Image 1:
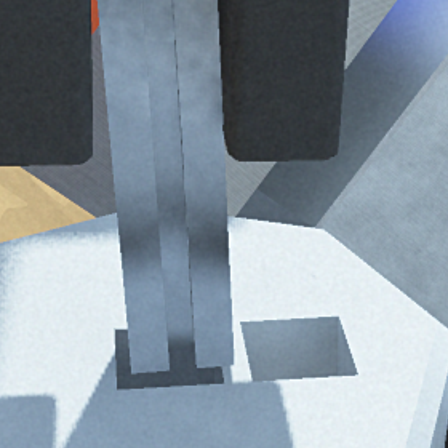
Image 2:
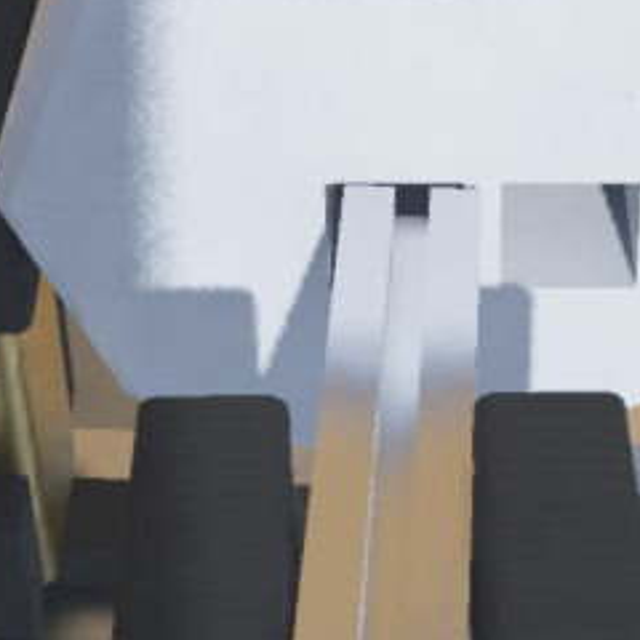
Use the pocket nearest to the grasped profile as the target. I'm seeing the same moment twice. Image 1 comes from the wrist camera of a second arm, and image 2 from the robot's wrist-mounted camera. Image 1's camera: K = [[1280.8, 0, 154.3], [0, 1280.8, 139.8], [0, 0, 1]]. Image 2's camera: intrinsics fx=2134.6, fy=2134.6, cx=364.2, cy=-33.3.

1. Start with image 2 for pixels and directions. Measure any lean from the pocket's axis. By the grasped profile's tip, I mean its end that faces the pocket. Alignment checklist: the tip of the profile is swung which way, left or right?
right
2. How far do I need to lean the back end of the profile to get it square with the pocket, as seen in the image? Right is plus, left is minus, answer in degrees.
2°
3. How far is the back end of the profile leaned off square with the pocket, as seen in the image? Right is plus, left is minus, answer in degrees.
-2°
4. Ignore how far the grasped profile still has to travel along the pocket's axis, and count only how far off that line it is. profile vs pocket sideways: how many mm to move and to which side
1.3 mm, left
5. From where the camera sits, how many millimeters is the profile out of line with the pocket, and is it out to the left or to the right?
1.3 mm, to the right
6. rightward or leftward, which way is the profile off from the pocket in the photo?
rightward
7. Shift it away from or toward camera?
Away
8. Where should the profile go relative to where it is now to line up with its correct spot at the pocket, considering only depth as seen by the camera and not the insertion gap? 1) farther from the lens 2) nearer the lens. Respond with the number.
1
